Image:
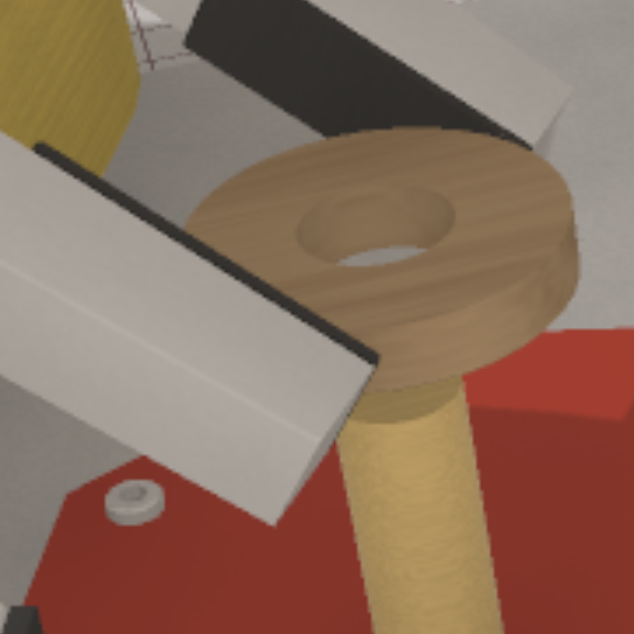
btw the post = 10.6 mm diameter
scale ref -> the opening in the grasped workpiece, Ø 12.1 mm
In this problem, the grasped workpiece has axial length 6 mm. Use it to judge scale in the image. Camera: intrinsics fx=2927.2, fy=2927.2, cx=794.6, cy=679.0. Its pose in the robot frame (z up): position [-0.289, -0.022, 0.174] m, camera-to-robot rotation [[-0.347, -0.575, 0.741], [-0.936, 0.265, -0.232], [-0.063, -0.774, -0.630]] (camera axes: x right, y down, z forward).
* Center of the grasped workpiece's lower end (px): (387, 287)
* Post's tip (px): (395, 385)
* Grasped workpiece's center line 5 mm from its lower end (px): (377, 230)
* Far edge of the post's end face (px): (389, 350)
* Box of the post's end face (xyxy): [328, 349, 461, 423]
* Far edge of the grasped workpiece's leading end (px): (370, 194)
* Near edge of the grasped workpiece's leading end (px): (405, 391)
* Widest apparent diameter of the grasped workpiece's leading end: 391 px
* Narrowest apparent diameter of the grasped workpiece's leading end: 200 px
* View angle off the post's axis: 57.6 deg
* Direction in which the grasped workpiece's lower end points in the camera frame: [0.06, 0.77, 0.63]
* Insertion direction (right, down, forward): [0.06, 0.77, 0.63]
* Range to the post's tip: 23.2 cm
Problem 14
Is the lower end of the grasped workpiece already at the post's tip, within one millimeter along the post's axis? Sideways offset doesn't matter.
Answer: No
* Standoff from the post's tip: 8.3 mm
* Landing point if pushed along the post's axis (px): (402, 378)
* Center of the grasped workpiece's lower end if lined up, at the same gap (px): (378, 295)
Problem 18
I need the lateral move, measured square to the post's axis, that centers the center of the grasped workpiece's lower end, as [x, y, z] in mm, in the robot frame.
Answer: [-0.8, 0.8, 0.0]
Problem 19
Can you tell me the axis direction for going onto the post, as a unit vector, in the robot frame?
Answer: [0.00, 0.00, -1.00]
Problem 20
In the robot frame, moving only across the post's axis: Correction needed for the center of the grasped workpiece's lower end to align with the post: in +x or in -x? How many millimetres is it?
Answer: 0.8 mm -x
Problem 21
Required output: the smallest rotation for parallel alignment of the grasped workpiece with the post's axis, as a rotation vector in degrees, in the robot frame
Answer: [0, 0, 0]
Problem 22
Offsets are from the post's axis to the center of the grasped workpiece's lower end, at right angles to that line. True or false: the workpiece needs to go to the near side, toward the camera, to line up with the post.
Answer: True
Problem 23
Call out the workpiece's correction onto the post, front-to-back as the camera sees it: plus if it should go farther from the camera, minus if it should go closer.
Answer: -0.9 mm
